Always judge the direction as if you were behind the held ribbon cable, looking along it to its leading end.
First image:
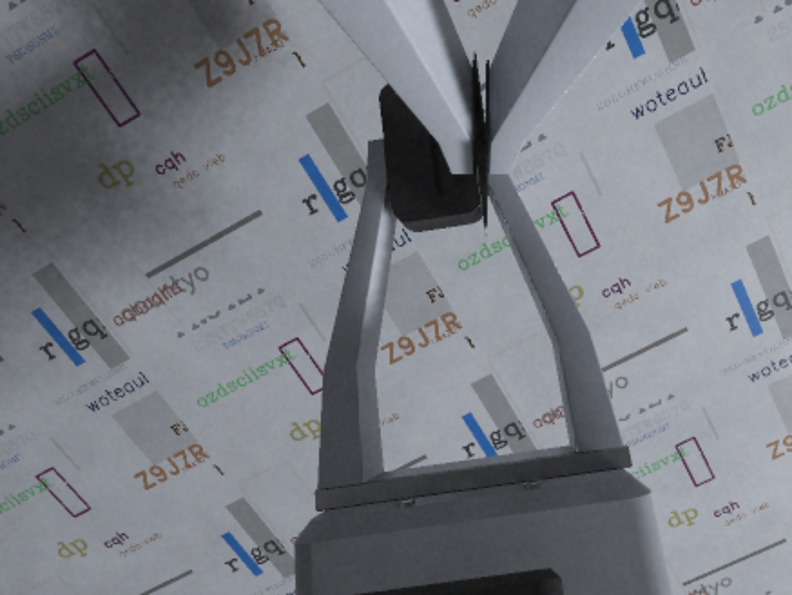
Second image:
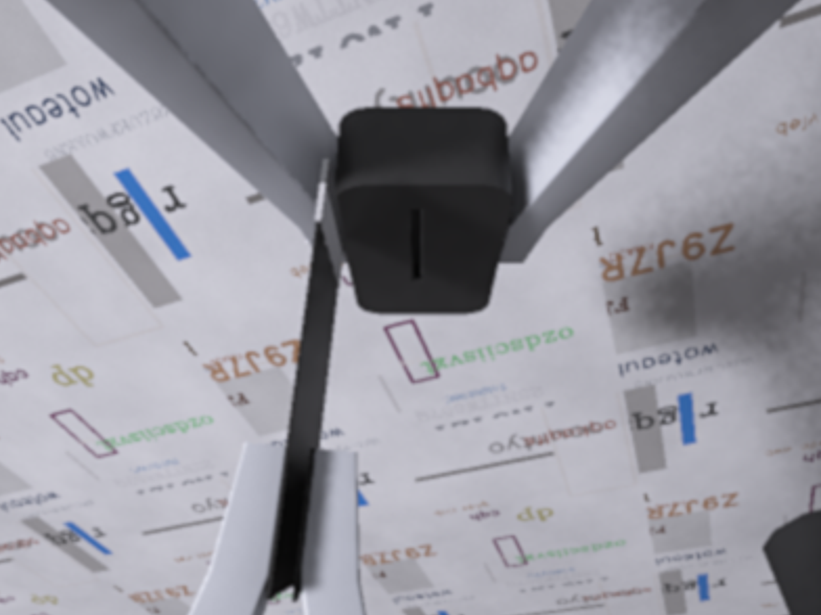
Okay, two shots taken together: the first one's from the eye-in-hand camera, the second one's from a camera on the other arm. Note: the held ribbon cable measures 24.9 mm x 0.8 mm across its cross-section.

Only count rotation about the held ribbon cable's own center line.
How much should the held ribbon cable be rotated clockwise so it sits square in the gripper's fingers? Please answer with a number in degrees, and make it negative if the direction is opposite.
7
